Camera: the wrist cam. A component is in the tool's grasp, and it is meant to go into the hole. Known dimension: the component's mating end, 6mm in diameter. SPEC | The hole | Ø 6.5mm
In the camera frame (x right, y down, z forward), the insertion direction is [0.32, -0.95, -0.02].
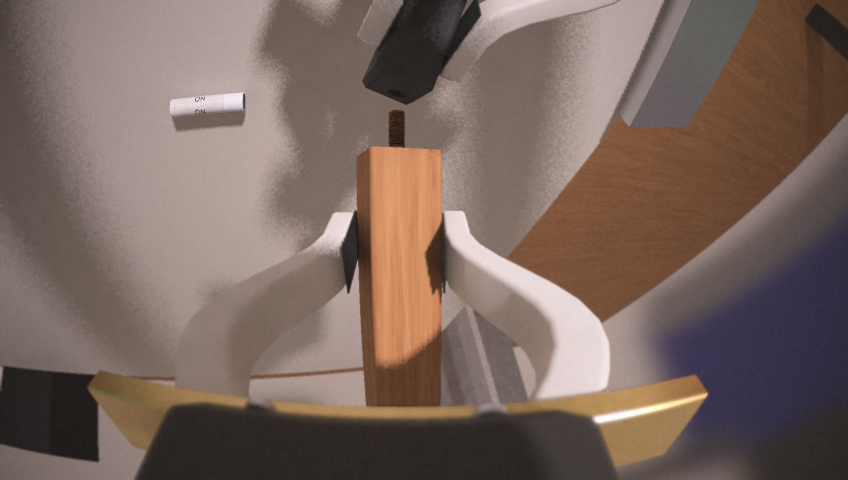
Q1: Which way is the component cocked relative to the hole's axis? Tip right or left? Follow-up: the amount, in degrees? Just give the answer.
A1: left, 20 degrees

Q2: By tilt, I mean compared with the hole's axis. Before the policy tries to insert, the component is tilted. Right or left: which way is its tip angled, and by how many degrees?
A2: Left, 20 degrees

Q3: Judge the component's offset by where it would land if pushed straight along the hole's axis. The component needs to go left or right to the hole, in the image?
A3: Left

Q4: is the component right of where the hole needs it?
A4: yes

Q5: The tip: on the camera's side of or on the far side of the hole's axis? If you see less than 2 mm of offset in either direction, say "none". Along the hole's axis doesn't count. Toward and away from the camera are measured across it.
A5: far side
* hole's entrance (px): [397, 94]
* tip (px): [396, 111]
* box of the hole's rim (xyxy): [388, 89, 406, 98]
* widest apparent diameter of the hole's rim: 19 px
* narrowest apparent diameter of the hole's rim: 6 px
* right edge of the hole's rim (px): [406, 97]
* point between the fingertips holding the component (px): [398, 230]
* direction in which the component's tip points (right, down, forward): [-0.01, -1.00, -0.08]
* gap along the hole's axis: 5 mm
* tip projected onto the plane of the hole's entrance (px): [401, 99]
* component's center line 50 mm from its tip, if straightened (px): [348, 248]
